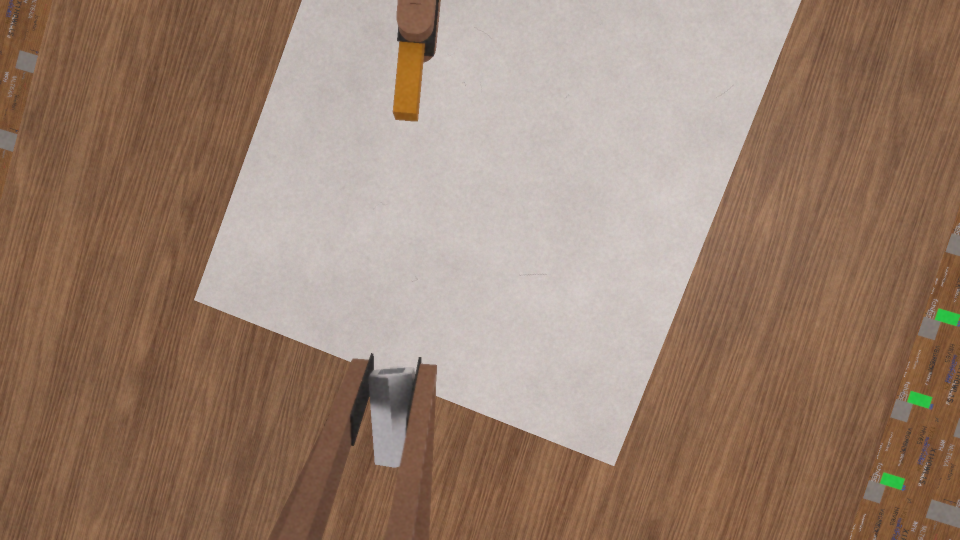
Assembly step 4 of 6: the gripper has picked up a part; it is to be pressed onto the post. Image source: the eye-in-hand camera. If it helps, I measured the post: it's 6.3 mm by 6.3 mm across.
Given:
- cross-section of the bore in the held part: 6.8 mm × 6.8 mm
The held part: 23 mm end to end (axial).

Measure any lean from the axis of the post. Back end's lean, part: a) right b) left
a
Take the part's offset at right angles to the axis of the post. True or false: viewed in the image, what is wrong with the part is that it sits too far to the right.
True
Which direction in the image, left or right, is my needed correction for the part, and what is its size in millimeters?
Left, 2.5 mm
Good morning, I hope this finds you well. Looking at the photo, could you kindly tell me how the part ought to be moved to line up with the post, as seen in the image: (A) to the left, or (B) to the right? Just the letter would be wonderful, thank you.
A
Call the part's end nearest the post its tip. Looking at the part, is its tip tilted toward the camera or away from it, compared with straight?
toward
